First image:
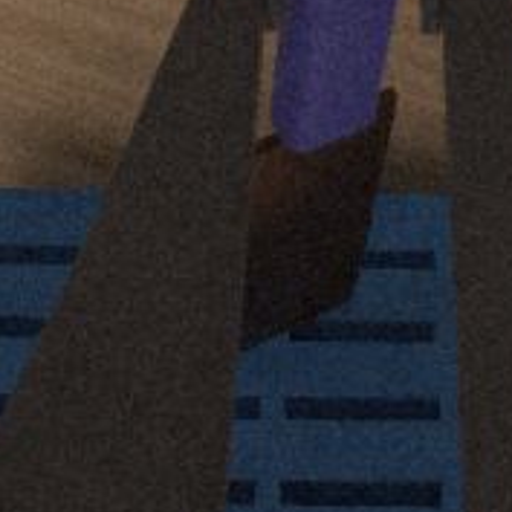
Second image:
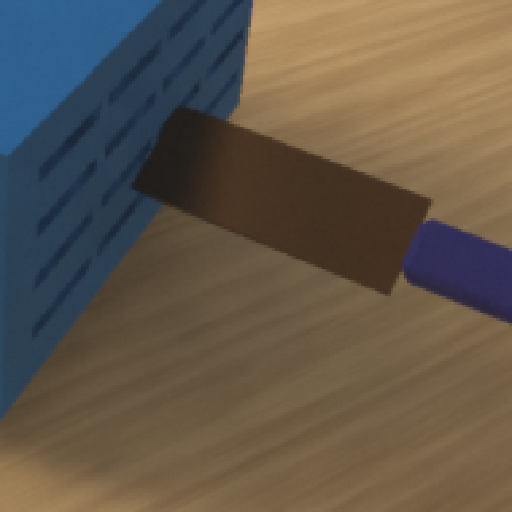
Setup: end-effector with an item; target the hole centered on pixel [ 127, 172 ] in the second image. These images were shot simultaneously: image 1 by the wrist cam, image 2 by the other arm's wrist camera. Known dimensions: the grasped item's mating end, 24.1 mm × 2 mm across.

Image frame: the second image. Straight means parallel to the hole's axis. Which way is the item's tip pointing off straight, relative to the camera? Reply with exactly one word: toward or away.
away
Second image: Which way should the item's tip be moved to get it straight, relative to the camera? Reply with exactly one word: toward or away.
toward
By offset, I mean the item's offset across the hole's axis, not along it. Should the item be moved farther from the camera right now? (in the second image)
No
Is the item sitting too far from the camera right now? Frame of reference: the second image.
Yes
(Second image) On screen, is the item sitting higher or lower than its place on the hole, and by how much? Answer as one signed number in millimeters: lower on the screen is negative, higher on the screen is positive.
+8 mm
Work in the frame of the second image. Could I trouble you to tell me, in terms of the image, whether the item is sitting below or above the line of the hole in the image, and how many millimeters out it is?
Above, 8 mm
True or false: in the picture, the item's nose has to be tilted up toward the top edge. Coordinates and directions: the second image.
False
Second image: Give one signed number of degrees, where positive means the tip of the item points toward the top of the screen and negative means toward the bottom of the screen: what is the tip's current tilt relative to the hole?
3
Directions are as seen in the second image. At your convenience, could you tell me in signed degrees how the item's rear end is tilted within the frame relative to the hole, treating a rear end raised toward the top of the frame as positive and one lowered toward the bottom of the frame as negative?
-3°
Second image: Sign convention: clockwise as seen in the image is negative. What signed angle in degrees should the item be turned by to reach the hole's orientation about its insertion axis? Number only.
-29
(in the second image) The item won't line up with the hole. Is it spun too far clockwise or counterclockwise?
It's spun 29° too far counterclockwise.
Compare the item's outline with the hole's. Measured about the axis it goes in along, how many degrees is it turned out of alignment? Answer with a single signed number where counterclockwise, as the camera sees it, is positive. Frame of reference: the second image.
+29 degrees
